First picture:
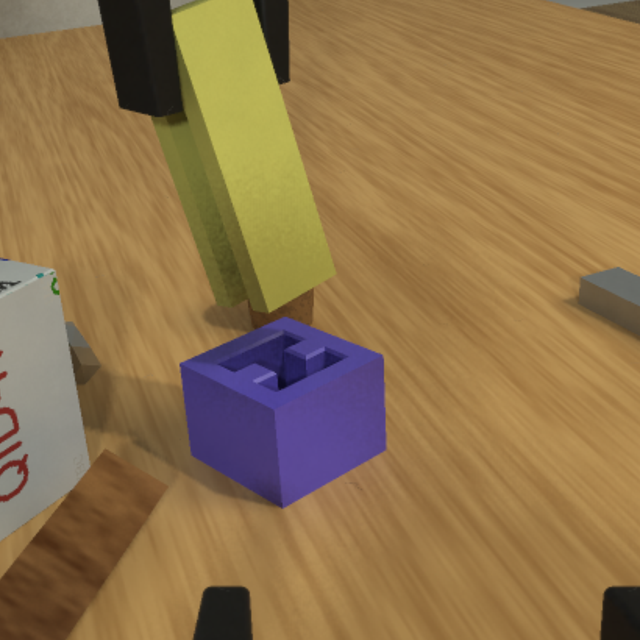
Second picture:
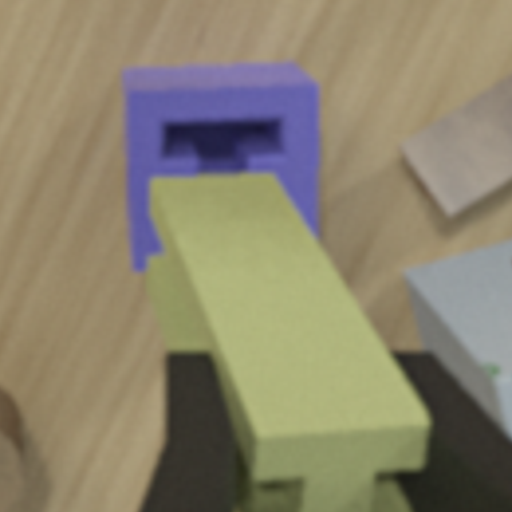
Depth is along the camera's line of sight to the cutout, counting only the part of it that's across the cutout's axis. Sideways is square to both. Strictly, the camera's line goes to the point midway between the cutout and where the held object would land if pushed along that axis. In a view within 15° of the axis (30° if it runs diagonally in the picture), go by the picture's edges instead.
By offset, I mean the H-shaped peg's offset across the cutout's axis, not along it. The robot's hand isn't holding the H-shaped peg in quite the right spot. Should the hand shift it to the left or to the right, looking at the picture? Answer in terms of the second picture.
It should shift it to the right.

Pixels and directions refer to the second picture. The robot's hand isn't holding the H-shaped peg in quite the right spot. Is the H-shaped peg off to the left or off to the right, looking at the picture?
It's off to the left.

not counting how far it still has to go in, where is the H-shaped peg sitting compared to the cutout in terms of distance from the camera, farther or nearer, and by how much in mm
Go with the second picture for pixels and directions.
farther, 3.5 mm

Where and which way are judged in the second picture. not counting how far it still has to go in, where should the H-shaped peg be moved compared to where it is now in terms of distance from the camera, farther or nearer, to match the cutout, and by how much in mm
nearer, 3.5 mm

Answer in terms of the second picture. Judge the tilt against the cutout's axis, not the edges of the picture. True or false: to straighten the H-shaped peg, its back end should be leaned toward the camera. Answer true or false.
true

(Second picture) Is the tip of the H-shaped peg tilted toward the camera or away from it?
toward

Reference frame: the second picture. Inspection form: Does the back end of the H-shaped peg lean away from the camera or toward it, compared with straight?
The back end leans 14° away from the camera.

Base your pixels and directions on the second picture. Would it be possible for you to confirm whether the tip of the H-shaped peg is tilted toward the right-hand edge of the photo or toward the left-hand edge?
It is tilted toward the left-hand edge.

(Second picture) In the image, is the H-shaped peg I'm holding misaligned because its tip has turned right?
No

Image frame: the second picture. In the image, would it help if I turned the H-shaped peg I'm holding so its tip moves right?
Yes
